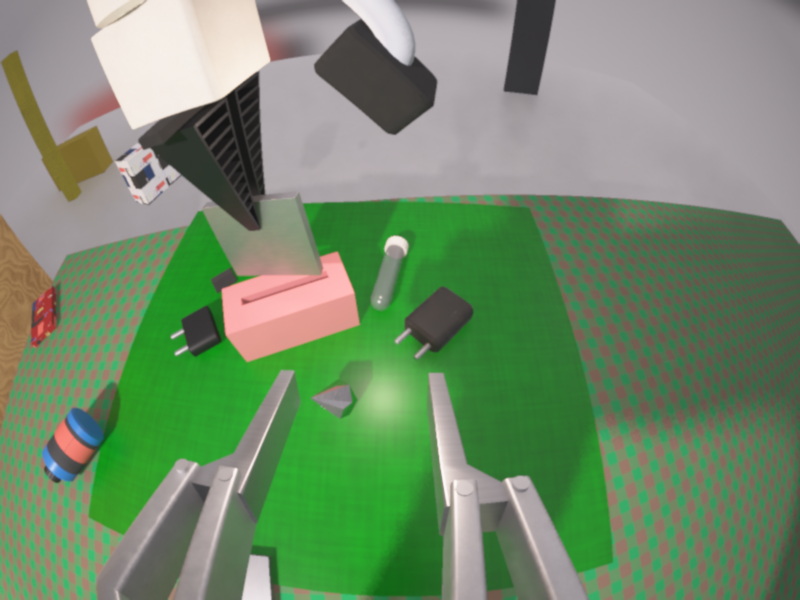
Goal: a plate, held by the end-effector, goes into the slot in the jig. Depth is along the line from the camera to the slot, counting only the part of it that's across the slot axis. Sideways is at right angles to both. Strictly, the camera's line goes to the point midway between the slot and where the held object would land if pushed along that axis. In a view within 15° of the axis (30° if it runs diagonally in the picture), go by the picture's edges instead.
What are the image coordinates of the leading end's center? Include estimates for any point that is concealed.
(278, 272)
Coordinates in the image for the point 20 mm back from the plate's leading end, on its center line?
(268, 250)
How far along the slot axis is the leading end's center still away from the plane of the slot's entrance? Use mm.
14.6 mm
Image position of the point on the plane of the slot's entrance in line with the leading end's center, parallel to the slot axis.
(283, 285)
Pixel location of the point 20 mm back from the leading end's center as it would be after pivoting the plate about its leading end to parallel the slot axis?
(270, 252)
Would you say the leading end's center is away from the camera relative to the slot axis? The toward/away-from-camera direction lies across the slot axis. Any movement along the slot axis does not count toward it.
yes
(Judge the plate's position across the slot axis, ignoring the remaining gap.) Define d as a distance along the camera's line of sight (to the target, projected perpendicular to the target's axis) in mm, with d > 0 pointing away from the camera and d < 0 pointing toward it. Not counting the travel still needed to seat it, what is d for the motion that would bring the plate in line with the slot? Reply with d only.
-2.5
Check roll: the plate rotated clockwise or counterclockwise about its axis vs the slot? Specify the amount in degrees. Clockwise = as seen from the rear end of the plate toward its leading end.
28 degrees clockwise
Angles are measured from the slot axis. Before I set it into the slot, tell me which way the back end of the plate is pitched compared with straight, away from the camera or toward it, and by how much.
Away from the camera by 6°
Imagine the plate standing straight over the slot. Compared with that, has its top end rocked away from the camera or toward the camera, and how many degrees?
Away from the camera, 6 degrees.
